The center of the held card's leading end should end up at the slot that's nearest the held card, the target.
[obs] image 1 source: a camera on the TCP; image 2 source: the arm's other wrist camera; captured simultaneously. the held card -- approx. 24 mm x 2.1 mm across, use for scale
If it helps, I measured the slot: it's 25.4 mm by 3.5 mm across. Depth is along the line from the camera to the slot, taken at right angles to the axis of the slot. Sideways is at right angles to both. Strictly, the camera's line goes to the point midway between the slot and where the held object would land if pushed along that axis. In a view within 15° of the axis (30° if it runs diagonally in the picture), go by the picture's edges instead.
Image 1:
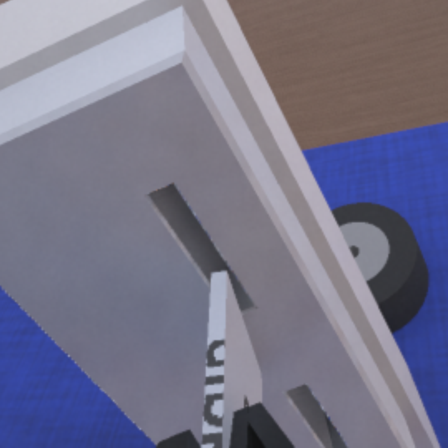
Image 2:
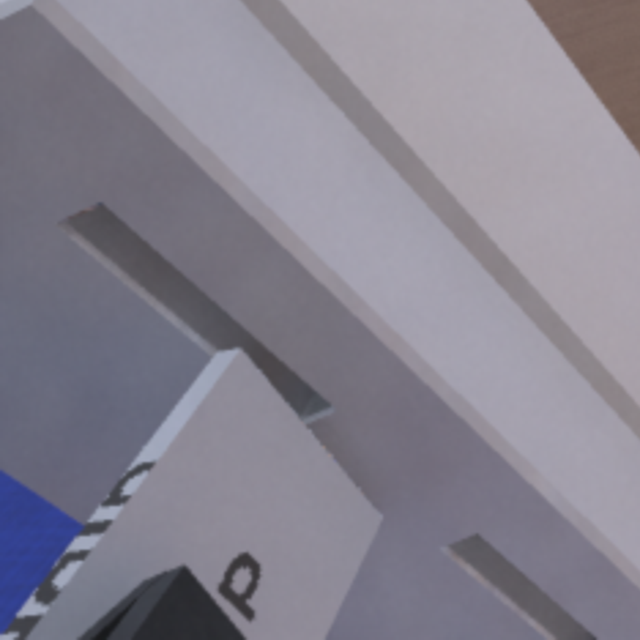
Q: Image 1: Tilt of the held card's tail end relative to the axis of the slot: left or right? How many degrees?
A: 7 degrees left
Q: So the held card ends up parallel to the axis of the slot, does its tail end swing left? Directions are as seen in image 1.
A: no
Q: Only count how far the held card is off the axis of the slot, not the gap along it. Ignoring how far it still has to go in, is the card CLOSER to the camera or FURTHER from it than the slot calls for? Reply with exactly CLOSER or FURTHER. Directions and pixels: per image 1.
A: FURTHER
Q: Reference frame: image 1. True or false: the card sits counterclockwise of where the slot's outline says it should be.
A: False.
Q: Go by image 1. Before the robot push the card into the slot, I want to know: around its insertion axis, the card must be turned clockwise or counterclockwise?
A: Counterclockwise
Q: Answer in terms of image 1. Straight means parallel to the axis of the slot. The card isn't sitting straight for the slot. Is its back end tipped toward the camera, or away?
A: Away
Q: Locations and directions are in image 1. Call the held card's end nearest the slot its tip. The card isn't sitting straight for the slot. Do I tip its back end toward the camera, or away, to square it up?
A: Toward
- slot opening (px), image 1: [205, 256]
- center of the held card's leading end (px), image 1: [238, 325]
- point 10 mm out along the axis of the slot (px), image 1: [210, 322]
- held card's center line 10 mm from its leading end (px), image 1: [237, 398]
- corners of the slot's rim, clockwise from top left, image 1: [147, 196], [173, 185], [254, 308], [232, 317]
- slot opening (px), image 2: [206, 324]
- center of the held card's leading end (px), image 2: [307, 438]
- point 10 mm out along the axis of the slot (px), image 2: [128, 433]
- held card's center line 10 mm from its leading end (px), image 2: [235, 558]
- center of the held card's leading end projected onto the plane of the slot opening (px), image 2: [310, 432]
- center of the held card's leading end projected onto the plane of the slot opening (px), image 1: [237, 322]
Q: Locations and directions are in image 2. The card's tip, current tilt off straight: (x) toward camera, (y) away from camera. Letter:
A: x
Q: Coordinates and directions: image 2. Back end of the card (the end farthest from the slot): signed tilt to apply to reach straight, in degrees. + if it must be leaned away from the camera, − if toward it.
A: -7°
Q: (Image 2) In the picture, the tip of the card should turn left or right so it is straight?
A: left
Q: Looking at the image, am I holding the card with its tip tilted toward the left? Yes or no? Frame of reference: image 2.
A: No
